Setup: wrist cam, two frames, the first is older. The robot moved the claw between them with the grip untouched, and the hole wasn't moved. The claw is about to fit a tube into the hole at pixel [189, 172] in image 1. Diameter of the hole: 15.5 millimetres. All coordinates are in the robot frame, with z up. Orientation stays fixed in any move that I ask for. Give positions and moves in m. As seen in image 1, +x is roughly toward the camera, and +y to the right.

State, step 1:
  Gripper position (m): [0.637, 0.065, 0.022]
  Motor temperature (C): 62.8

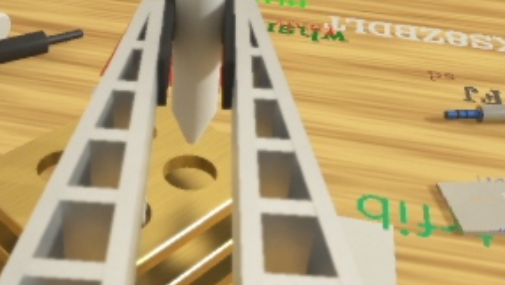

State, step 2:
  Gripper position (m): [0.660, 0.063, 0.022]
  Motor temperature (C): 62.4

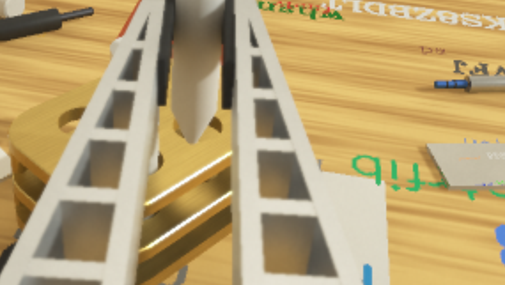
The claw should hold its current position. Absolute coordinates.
[0.660, 0.063, 0.022]
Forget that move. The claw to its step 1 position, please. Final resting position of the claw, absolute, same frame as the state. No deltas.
[0.637, 0.065, 0.022]
